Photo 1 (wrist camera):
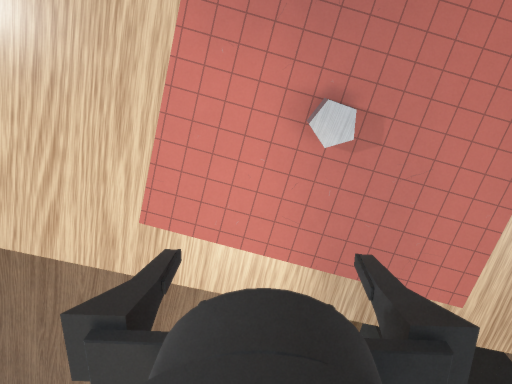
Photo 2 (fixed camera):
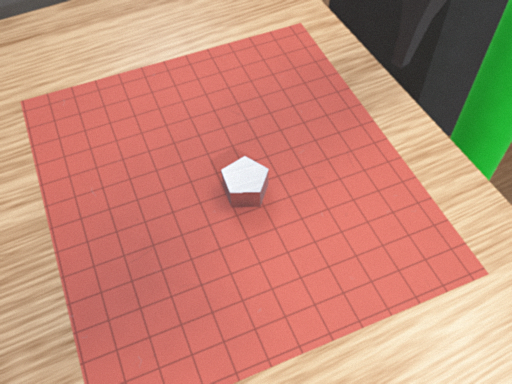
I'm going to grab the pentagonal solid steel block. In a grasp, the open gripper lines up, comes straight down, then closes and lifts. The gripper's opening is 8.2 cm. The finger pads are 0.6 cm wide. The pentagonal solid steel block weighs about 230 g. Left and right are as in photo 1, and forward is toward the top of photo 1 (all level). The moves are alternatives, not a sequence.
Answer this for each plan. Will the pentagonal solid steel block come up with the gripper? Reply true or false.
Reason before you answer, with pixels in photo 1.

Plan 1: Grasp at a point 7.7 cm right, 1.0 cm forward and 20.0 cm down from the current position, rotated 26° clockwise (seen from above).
Open fingertips: (311, 132) and (385, 170)
Their height above the table: 0.3 cm
Way in: a finger hits the pentagonal solid steel block at (315, 133).
Answer: false

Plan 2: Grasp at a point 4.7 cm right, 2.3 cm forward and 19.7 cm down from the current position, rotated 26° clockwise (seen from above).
Open fingertips: (281, 119) and (356, 157)
Their height above the table: 0.6 cm
Way in: clear.
The fingers overlap it by 1.8 cm from their tips.
They meet a corner or a slope.
That's too steep for friction to hold.
Answer: false

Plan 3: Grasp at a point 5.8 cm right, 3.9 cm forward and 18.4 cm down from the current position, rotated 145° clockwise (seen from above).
Open fingertips: (295, 148) and (373, 97)
Their height above the table: 1.9 cm
Way in: clear.
The fingers overlap it by 0.5 cm from their tips.
Width at the pads: 4.0 cm
Once gripped, the pads press on it head-on.
Weight: about 230 g
Center of mass: (332, 122), 0.2 cm horizontally from the middle of where it's gripped
The pads can hold that.
Answer: true

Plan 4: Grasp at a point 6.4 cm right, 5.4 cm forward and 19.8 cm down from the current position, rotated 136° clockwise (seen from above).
Open fingertips: (305, 135) and (373, 73)
Their height above the table: 0.4 cm
Way in: clear.
The fingers overlap it by 1.9 cm from their tips.
Width at the pads: 3.4 cm
Once gripped, the pads press on it about 20° from head-on.
Weight: about 230 g
Center of mass: (332, 122), 0.7 cm horizontally from the middle of where it's gripped
The pads can hold that.
Answer: true

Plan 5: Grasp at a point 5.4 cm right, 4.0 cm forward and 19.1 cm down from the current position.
Open fingertips: (283, 120) and (372, 121)
Their height above the table: 1.2 cm
Way in: clear.
The fingers overlap it by 1.2 cm from their tips.
Width at the pads: 4.0 cm
Once gripped, the pads press on it head-on.
Weight: about 230 g
Center of mass: (332, 122), 0.3 cm horizontally from the middle of where it's gripped
The pads can hold that.
Answer: true

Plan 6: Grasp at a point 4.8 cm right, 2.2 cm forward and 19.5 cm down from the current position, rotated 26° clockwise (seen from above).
Open fingertips: (282, 120) and (357, 158)
Their height above the table: 0.8 cm
Way in: clear.
The fingers overlap it by 1.6 cm from their tips.
They meet a corner or a slope.
That's too steep for friction to hold.
Answer: false

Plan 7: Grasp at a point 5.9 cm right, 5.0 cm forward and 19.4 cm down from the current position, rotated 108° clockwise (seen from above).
Open fingertips: (316, 151) and (351, 66)
Their height above the table: 0.9 cm
Way in: clear.
The fingers overlap it by 1.5 cm from their tips.
Width at the pads: 4.0 cm
Once gripped, the pads press on it head-on.
Weight: about 230 g
Center of mass: (332, 122), 0.3 cm horizontally from the middle of where it's gripped
The pads can hold that.
Answer: true

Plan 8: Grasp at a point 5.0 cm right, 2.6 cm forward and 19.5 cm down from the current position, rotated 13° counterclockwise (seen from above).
Open fingertips: (279, 145) and (365, 126)
Their height above the table: 0.8 cm
Way in: clear.
The fingers overlap it by 1.6 cm from their tips.
Width at the pads: 3.1 cm
Once gripped, the pads press on it about 20° from head-on.
Weight: about 230 g
Center of mass: (332, 122), 1.1 cm horizontally from the middle of where it's gripped
The pads can hold that.
Answer: true
